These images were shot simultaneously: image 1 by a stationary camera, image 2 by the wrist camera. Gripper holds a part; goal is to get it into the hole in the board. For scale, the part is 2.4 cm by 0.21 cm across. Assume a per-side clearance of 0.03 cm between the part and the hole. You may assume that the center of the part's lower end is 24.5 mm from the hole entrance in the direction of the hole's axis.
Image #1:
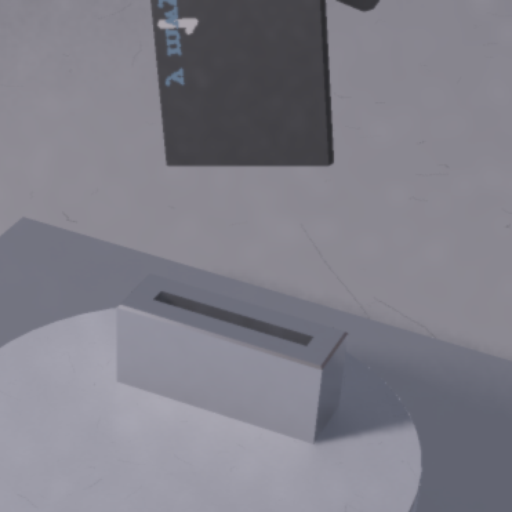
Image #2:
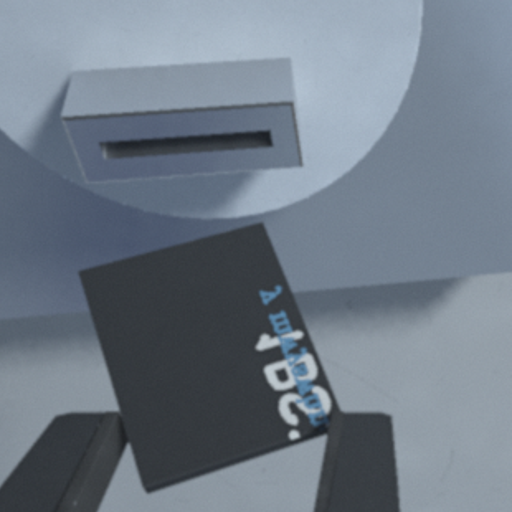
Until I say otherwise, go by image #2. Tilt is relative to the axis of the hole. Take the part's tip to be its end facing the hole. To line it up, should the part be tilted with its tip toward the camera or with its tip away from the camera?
Tilt it 10° with its tip away from the camera.
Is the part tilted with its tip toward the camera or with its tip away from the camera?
It's tilted 10° with its tip toward the camera.
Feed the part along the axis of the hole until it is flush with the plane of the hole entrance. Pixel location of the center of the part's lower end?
[183, 148]
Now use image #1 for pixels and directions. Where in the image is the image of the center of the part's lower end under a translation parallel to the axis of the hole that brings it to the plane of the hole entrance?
[238, 317]
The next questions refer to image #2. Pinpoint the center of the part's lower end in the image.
[174, 249]
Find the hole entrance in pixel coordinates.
[187, 144]
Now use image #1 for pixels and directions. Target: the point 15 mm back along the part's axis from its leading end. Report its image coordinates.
[240, 49]
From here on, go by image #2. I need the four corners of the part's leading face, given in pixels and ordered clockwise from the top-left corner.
[77, 270], [262, 220], [264, 231], [82, 280]
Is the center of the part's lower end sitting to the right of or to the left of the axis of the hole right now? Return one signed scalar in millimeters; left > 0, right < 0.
1
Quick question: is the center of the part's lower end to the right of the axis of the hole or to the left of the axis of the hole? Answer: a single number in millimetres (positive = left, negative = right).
1
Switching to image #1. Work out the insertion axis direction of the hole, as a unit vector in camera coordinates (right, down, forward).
[-0.09, 0.74, 0.66]
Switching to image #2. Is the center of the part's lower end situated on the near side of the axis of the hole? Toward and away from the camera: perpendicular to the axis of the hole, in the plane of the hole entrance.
No
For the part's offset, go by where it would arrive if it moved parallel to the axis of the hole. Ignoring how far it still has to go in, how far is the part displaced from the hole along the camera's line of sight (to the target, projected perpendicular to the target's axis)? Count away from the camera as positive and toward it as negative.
+1 mm
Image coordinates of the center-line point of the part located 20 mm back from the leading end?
[218, 374]
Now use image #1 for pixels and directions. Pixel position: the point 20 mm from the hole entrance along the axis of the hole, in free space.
[240, 195]
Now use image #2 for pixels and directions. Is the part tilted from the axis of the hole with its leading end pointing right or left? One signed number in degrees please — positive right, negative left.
-18
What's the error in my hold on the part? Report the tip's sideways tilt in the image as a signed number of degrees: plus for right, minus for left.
-18°
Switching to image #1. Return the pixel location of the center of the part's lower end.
[248, 165]
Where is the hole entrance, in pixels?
[232, 318]
